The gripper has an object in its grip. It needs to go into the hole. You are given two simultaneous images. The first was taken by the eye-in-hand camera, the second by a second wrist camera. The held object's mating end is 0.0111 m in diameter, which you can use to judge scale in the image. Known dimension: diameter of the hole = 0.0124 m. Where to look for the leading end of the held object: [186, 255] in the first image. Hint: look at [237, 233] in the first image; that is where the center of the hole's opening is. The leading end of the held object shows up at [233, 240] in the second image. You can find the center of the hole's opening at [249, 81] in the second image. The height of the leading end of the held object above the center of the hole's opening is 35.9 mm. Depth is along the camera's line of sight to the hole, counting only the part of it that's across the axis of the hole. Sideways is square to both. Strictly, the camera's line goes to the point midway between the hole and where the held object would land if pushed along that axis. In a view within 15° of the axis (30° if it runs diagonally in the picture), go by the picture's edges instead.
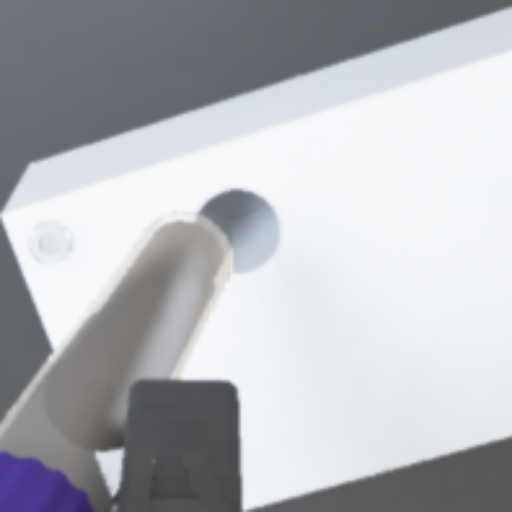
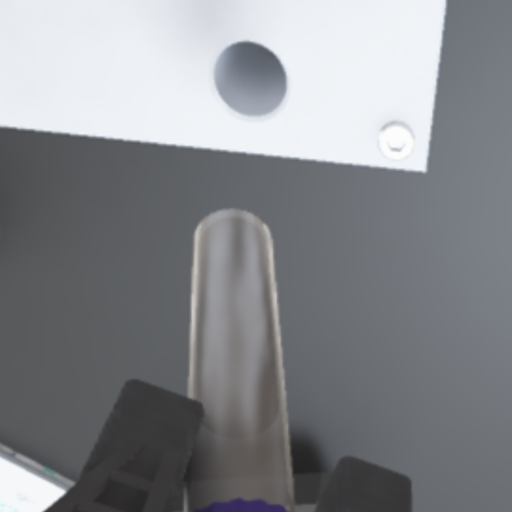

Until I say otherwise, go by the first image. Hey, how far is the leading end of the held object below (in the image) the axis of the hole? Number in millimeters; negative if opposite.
-7.8
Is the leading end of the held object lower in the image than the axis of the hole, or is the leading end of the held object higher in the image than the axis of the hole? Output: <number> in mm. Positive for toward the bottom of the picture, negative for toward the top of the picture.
-7.8
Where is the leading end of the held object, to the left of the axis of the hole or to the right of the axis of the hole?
left
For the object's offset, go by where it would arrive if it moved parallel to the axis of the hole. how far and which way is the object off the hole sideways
6.4 mm left
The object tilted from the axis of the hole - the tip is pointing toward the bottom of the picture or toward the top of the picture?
up
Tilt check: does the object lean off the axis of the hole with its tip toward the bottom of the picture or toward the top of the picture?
up
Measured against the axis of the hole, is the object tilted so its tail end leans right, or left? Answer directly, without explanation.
left
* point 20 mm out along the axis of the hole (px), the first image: [240, 278]
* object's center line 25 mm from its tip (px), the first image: [131, 345]
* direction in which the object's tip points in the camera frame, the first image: [0.20, -0.45, 0.87]
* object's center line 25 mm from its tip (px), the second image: [235, 343]
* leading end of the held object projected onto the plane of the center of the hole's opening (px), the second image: [272, 138]
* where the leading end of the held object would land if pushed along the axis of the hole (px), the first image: [190, 178]
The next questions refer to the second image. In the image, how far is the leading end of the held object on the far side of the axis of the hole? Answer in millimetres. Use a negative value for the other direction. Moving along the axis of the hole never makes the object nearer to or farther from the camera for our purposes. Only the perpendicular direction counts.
7.3
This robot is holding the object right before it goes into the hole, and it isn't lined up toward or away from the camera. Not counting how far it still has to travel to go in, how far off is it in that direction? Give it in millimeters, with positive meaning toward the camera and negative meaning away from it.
-7.3 mm
